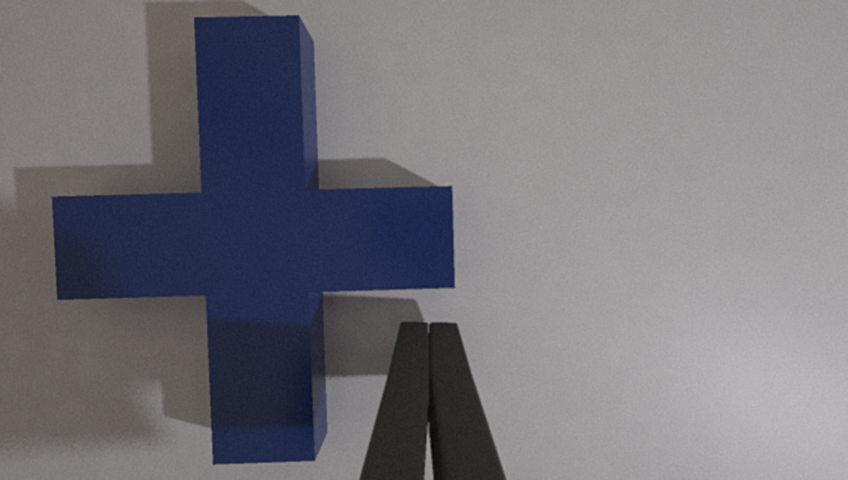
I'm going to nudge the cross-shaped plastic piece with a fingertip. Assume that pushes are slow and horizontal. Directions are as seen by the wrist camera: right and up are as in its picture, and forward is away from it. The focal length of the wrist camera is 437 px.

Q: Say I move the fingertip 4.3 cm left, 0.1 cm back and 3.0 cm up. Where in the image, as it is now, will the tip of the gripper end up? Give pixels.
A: [286, 254]

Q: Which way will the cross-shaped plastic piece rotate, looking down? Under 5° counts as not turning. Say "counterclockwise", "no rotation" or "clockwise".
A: no rotation

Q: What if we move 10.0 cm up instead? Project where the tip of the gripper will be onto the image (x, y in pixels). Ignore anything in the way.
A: [429, 28]
